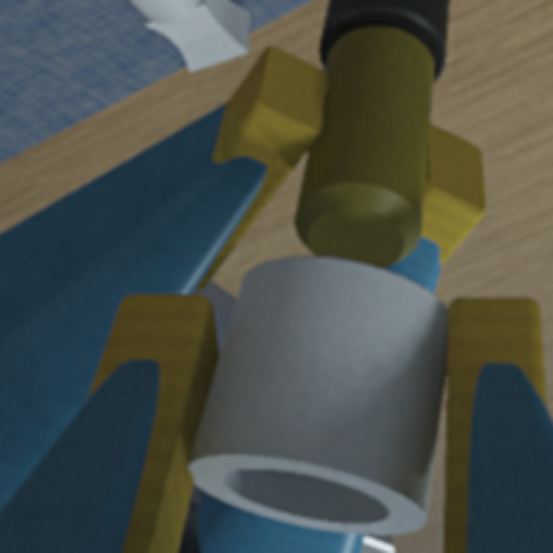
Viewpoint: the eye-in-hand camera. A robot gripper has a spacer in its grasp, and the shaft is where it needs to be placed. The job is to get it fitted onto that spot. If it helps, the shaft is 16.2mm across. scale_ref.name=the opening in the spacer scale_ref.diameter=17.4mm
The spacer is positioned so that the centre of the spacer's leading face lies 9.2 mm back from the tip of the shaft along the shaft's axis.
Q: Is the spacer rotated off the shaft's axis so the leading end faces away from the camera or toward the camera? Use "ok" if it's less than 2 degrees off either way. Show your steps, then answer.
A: If it were straight, the spacer would be seen about 57° from end-on
It's seen about 71° from end-on
Its rear end leans 71 - 57 = 14° away from the camera, so its leading end points toward the camera
Final answer: Toward
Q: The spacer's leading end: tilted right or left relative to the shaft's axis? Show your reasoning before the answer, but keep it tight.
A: Leading end at [347, 303]
10 mm back along its center line: [326, 402]
If it were straight, that would be at [335, 392]
The difference has a component of 7.2 px left
At about 9.31 px/mm, that's 7.2 / 9.31 = 0.8 mm
Its rear end leans asin(0.8 / 10) = 5° that way, so its leading end points right
Final answer: Right
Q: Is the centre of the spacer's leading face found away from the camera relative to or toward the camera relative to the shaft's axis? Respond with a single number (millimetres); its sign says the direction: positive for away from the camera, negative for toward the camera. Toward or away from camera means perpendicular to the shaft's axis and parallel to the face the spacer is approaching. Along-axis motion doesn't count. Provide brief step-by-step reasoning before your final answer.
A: Leading end at [347, 303], shaft at [355, 241]
Gap along the axis ≈ 9.2 mm
Pushed straight on, it lands at [357, 232]
Its miss has a component of 8.9 px toward the camera
Scale that way ≈ 5.35 px/mm
Offset = 8.9 / 5.35 = 1.7 mm
Final answer: -1.7
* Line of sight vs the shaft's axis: 54 degrees
